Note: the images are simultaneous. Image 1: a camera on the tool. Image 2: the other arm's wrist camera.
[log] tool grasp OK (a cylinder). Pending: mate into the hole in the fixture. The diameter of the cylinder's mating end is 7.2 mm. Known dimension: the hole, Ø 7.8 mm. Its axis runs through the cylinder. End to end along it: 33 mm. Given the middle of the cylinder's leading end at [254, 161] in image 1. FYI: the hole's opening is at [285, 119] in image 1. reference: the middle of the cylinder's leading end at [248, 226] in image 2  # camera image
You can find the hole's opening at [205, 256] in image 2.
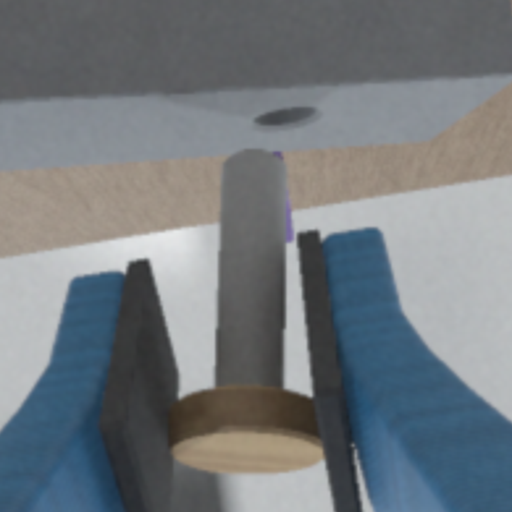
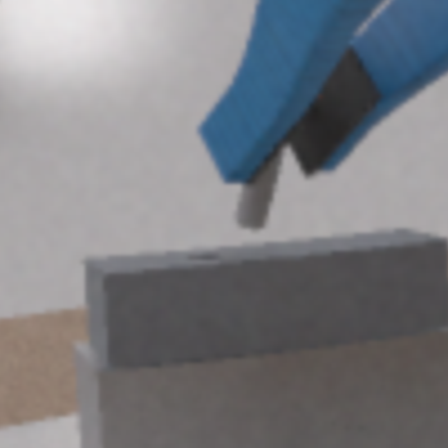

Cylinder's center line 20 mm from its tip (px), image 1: [250, 329]
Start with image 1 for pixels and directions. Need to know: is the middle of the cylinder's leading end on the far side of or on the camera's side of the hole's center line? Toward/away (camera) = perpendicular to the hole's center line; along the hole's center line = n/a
Camera's side
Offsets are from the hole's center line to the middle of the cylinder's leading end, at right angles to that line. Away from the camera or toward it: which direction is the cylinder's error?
Toward the camera.
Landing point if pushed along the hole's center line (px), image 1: [244, 95]
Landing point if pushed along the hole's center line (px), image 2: [250, 259]
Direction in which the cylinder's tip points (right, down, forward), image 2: [-0.23, 0.97, 0.05]
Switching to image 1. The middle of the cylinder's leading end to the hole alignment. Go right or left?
Right
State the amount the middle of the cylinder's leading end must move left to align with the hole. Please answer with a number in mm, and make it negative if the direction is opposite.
-4
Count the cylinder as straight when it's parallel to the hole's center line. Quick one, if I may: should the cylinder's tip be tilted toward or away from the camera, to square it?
Toward
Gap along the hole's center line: 7 mm
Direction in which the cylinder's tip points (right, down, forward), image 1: [0.03, -0.93, 0.36]
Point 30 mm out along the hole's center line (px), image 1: [324, 365]
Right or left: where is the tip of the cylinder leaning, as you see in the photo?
right
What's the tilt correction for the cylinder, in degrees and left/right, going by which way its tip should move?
8° left
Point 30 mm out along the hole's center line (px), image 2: [198, 127]
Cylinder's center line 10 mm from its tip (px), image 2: [259, 184]
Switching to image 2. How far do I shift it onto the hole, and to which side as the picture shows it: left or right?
10 mm to the left
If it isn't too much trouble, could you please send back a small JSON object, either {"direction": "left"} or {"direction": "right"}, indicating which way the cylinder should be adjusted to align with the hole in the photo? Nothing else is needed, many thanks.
{"direction": "left"}
